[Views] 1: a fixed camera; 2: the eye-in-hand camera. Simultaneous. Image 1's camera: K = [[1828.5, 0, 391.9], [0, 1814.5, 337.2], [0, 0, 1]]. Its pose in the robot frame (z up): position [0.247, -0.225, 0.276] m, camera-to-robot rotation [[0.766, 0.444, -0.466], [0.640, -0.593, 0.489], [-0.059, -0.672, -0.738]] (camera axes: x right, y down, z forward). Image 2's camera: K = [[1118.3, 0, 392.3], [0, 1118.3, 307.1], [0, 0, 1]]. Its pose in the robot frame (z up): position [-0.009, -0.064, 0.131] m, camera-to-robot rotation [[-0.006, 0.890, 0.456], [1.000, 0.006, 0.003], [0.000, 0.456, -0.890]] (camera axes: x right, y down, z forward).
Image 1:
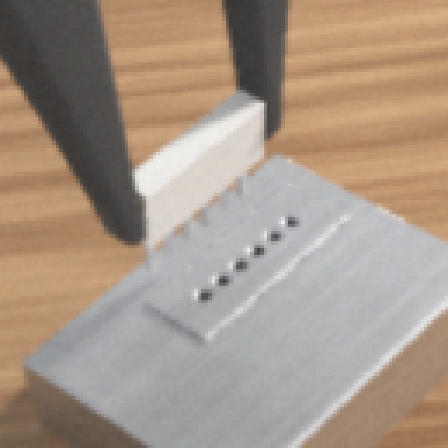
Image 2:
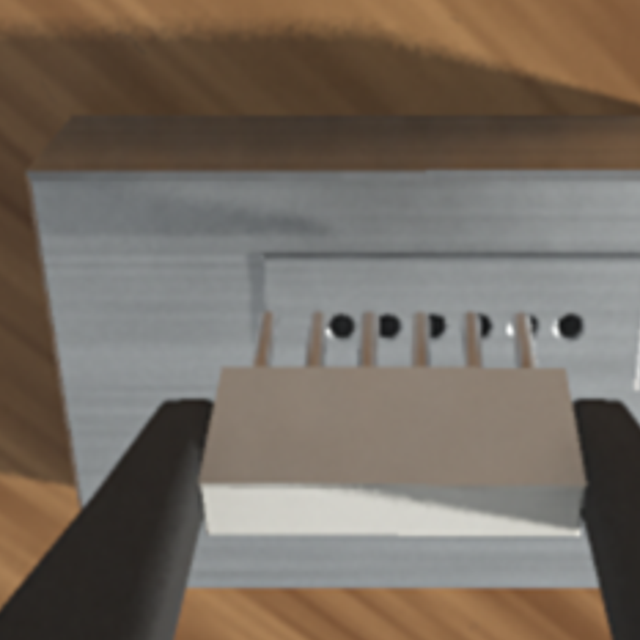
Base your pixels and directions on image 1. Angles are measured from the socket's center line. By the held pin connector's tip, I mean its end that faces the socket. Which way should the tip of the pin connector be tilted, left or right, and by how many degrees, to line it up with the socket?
Right, 6 degrees
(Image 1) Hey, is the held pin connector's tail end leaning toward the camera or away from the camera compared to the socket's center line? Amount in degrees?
toward, 8°
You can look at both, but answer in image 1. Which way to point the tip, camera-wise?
Toward the camera.
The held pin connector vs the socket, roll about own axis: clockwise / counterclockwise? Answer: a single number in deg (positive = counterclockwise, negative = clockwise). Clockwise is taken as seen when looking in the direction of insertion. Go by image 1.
0
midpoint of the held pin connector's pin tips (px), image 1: [196, 230]
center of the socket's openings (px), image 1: [248, 257]
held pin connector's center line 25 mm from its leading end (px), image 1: [194, 145]
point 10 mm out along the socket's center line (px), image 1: [242, 221]
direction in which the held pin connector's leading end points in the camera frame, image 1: [-0.07, 0.58, 0.81]
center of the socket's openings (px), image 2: [455, 327]
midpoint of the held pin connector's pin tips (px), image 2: [394, 319]
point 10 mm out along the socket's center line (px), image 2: [460, 373]
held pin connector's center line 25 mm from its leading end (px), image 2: [392, 502]
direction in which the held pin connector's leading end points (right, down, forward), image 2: [0.01, -0.60, 0.80]
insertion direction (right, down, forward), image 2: [0.00, -0.46, 0.89]
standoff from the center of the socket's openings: 9 mm
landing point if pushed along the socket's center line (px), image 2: [394, 279]
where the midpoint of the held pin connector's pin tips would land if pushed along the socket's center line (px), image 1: [203, 264]
